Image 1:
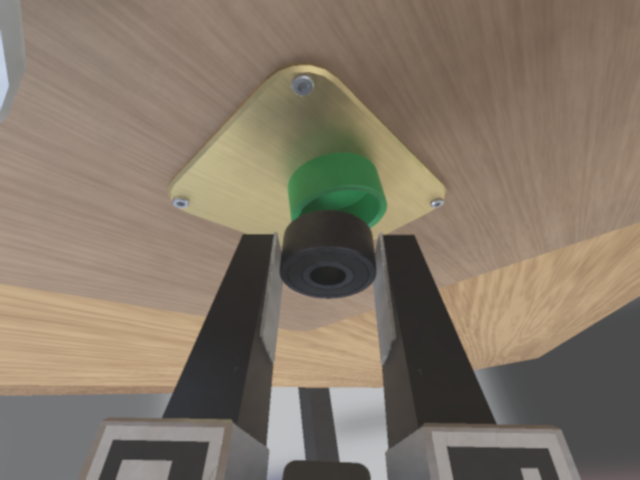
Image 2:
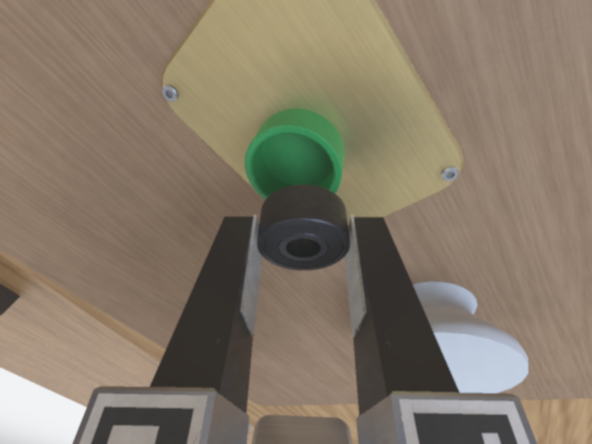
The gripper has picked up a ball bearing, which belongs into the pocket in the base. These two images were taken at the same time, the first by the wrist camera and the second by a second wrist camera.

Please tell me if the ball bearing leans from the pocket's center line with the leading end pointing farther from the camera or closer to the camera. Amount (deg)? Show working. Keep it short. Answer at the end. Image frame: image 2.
If it were straight, the ball bearing would be seen about 42° from end-on
It's seen about 50° from end-on
Its back end leans 50 - 42 = 8° farther from the camera, so its leading end points closer to the camera
=> Closer, 8°
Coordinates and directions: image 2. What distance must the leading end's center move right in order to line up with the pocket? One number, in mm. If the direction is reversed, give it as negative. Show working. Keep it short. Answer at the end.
Leading end at (303, 215), pocket at (291, 173)
Gap along the axis ≈ 10.5 mm
Pushed straight in, it lands at (309, 192)
Its miss has a component of 22.1 px right
Scale that way ≈ 3.46 px/mm
Offset = 22.1 / 3.46 = 6.4 mm
=> -6.4
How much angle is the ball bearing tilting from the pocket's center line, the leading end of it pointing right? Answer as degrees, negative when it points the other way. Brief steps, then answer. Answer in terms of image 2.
Leading end at (303, 215)
10 mm back along its center line: (303, 246)
If it were straight, that would be at (296, 241)
The difference has a component of 7.9 px right
At about 4.07 px/mm, that's 7.9 / 4.07 = 1.9 mm
Its back end leans asin(1.9 / 10) = 11° that way, so its leading end points left
=> -11
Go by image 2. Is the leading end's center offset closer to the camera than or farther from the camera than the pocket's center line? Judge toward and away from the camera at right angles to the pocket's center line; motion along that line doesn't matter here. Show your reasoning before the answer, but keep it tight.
Image 2: leading end at (303, 215), pocket at (291, 173)
Image 1: leading end at (328, 240), pocket at (339, 217)
Let g be the gap along the axis, d the offset away from image 2's camera, and s the offset to the right in image 2
s ≈ 6.4 mm
In image 2 it looks 9.4 mm out along the axis: 0.57 g + 0.82 d - 0.06 s = 9.4
In image 1 it looks 5.3 mm out along the axis: 0.85 g - 0.49 d - 0.2 s = 5.3
Solving: g = 10.4 mm, d = 4.7 mm
=> Farther
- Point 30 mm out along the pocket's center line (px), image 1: (361, 319)
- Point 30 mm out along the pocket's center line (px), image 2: (264, 251)
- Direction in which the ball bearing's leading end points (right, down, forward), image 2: [0.02, -0.78, 0.63]
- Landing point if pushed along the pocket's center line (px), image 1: (321, 207)
